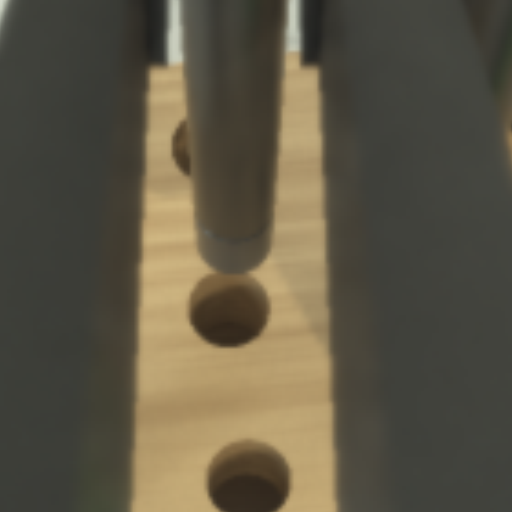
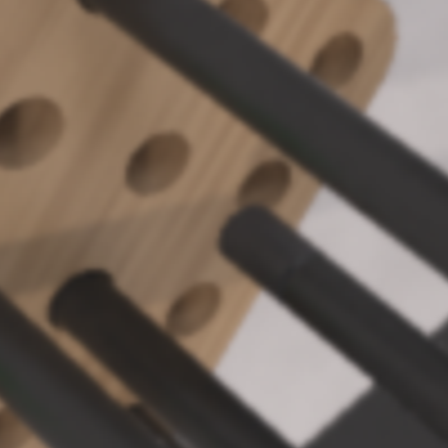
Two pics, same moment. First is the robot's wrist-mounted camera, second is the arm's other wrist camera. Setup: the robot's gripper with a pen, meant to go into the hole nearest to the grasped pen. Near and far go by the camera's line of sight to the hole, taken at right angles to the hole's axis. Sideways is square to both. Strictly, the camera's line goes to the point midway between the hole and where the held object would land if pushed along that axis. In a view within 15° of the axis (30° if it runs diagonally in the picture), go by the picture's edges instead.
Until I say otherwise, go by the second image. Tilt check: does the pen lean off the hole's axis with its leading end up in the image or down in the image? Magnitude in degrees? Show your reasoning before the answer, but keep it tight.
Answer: Leading end at [240, 227]
30 mm back along its center line: [389, 348]
If it were straight, that would be at [389, 348]
The difference has a component of 0.0 px up in the image
At about 7.94 px/mm, that's 0.0 / 7.94 = 0.0 mm
Its rear end leans asin(0.0 / 30) = 0° that way
Answer: 0 deg

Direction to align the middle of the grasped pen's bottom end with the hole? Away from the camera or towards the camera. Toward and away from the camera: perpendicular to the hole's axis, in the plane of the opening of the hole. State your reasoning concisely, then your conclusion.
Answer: The second image: leading end at [240, 227], hole at [158, 163]
The first image: leading end at [234, 241], hole at [228, 308]
Let g be the gap along the axis, d the offset away from the second image's camera, and s the offset downward in the second image
s ≈ -0.3 mm
In the second image it looks 13.6 mm out along the axis: 0.75 g + 0.66 d = 13.6
In the first image it looks 8.0 mm out along the axis: 0.27 g + 0.94 d - 0.23 s = 8.0
Solving: g = 14.3 mm, d = 4.3 mm
Answer: Towards
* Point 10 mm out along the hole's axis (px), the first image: [228, 286]
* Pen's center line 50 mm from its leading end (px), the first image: [234, 67]
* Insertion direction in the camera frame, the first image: [0.00, 0.53, 0.85]
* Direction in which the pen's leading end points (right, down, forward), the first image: [0.00, 0.53, 0.85]
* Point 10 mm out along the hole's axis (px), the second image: [203, 200]
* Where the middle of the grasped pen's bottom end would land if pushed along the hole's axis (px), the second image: [176, 175]
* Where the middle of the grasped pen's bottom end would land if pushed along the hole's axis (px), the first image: [234, 275]
